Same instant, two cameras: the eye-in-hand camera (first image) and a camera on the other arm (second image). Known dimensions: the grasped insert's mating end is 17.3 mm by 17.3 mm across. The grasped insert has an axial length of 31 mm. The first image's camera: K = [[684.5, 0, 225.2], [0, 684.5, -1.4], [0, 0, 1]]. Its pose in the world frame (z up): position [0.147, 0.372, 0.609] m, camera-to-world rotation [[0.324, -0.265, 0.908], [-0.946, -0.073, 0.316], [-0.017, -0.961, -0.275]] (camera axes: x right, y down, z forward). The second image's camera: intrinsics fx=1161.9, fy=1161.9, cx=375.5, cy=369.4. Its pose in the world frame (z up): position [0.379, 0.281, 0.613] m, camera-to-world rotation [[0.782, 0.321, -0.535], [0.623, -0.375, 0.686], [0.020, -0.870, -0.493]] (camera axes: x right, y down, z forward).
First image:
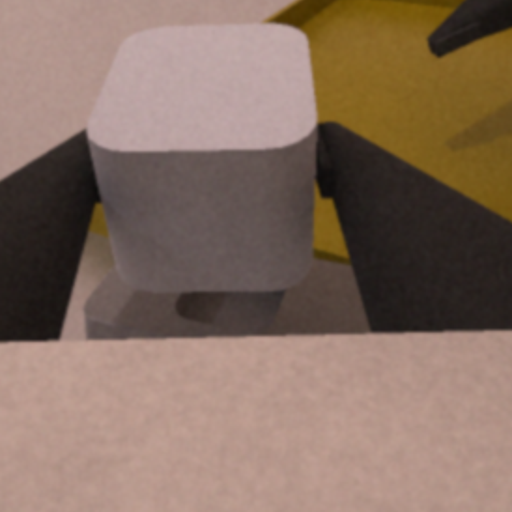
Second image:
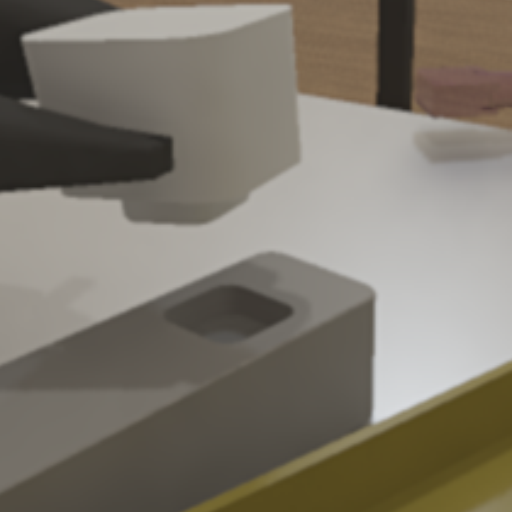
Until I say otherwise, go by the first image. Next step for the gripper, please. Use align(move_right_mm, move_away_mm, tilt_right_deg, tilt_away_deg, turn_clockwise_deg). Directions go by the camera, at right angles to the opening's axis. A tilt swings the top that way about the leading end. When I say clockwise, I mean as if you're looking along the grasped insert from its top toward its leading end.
align(2.0, 7.6, 3, 7, 16)

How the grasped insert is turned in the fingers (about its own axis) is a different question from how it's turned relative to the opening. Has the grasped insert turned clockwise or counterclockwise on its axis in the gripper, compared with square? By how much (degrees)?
4.6° clockwise
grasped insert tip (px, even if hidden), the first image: (220, 236)
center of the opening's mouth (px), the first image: (233, 292)
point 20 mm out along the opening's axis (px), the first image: (231, 196)
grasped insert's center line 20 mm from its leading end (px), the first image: (212, 136)
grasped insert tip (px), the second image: (188, 209)
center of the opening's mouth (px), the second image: (228, 312)
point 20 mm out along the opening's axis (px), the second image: (223, 203)
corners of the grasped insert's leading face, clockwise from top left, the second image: (120, 221), (173, 193), (254, 196), (205, 226)
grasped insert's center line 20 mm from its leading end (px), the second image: (169, 89)
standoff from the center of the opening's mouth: 17 mm
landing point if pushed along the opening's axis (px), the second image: (194, 300)
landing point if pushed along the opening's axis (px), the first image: (222, 322)

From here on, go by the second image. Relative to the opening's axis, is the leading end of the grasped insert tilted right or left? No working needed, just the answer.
right
